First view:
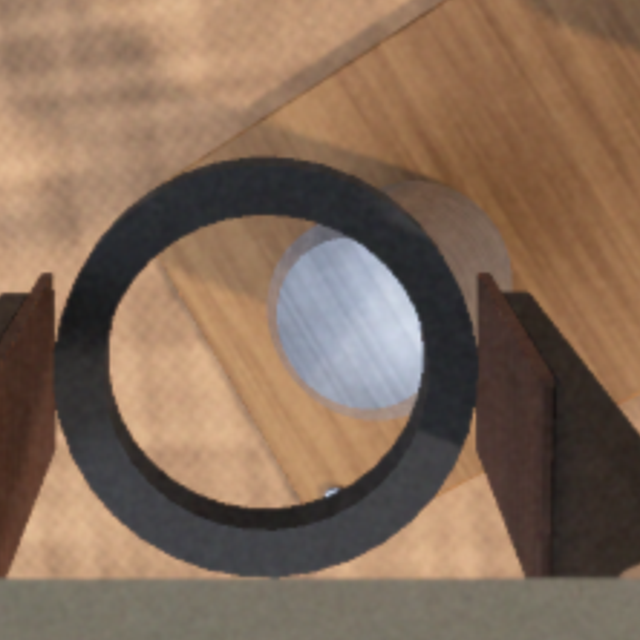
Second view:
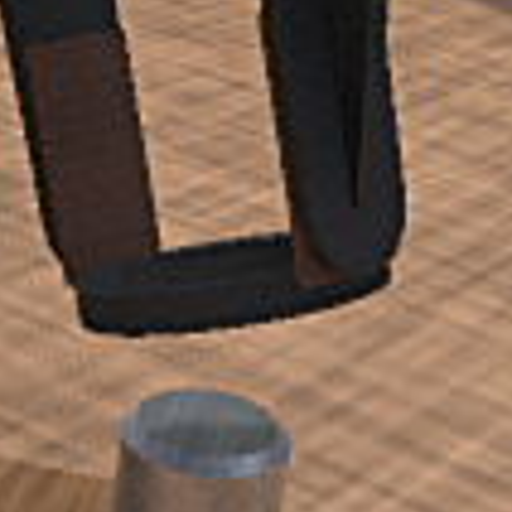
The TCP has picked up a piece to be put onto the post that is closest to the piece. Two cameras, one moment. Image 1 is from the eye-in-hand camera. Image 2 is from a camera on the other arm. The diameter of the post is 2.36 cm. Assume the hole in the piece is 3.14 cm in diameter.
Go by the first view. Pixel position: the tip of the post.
[358, 323]
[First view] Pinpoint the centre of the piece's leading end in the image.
[265, 357]
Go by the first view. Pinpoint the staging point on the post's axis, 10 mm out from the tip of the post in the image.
[329, 348]
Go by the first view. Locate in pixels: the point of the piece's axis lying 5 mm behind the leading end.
[265, 373]
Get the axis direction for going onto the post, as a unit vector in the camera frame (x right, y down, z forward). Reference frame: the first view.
[0.37, -0.09, 0.93]
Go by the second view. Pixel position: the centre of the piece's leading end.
[235, 300]
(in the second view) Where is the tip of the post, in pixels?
[207, 421]
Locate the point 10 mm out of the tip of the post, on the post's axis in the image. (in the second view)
[216, 355]
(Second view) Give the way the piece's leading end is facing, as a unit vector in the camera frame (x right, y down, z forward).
[0.17, 0.94, 0.30]
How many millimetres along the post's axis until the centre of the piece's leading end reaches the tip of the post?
19.9 mm
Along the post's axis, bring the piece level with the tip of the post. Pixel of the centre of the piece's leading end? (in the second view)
[217, 434]
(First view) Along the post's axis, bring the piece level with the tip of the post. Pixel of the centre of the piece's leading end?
[331, 307]
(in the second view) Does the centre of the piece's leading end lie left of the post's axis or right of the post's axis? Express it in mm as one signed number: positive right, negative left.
1.5
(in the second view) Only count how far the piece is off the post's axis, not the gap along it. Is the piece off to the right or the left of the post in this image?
The right
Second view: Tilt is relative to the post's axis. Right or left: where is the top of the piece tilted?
left
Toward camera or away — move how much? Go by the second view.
3.2 mm away from the camera.
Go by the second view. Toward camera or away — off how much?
3.2 mm toward the camera.
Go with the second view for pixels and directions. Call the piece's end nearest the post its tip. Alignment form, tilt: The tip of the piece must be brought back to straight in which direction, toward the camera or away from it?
The tip must be brought back 14° away from the camera.
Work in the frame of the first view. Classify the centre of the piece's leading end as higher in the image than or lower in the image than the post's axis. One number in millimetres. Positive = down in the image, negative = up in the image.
-1.5
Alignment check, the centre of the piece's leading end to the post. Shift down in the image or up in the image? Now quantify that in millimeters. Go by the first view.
1.5 mm down
